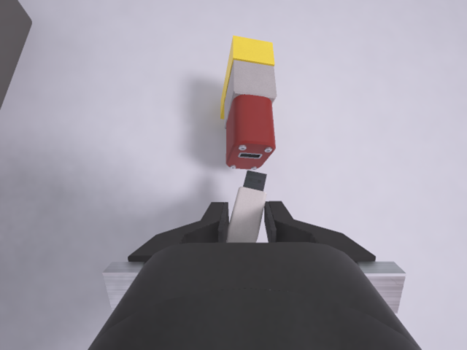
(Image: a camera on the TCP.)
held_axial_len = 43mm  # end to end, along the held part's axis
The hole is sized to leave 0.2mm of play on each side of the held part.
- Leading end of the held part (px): (256, 173)
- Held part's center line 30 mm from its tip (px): (245, 222)
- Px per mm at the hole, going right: 1.6
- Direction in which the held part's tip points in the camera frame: [0.25, -0.87, 0.42]
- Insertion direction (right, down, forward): [0.00, -0.93, 0.36]
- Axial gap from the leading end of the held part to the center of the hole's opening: 11.6 mm
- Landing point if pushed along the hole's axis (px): (256, 155)
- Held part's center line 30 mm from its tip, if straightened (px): (259, 224)
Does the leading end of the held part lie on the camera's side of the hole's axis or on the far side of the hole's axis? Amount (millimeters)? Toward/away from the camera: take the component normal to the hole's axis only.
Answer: Far side, 0.9 mm
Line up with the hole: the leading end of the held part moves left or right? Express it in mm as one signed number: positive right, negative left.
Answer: -3.7
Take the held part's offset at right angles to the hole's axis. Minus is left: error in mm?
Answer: 3.7 mm
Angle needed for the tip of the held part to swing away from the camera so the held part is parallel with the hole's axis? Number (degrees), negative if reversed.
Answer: -6
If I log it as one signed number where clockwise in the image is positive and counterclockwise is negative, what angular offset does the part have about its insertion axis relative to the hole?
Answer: -14°
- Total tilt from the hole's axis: 16°
